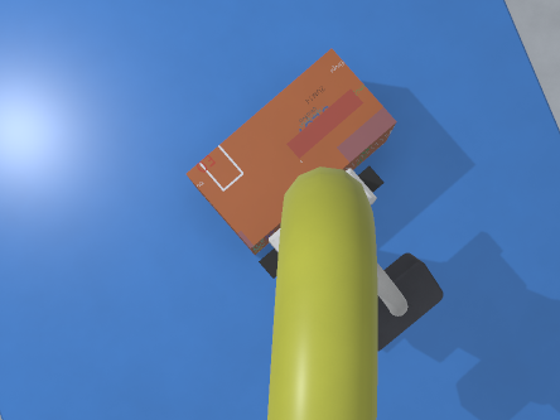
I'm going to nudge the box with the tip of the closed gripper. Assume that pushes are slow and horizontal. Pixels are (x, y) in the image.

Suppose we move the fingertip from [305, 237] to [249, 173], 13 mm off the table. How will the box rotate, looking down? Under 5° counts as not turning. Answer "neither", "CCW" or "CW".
CW
